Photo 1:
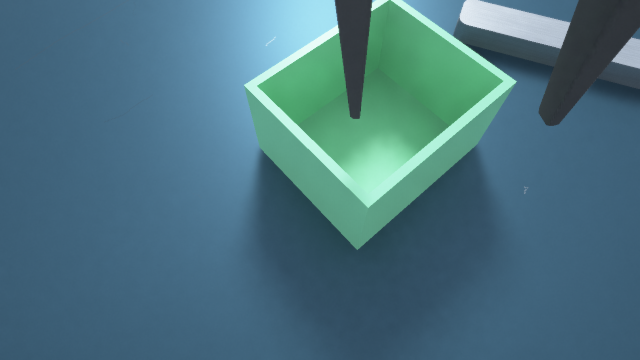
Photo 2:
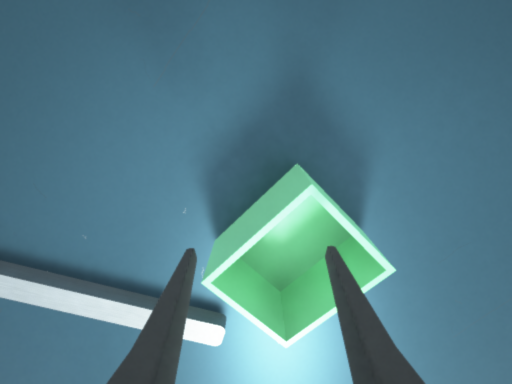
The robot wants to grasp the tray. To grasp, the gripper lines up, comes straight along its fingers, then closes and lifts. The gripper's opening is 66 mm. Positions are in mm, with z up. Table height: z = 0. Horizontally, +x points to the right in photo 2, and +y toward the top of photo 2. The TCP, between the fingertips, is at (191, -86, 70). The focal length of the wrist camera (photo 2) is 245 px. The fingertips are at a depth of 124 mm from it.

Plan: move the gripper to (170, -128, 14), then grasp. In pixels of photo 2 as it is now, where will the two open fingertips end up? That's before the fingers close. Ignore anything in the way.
(190, 258) and (274, 257)

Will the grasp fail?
No

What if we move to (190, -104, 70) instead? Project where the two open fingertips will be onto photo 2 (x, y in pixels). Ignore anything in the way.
(196, 283) and (320, 281)

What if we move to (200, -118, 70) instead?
(217, 303) and (337, 301)

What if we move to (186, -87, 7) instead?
(209, 206) and (296, 205)
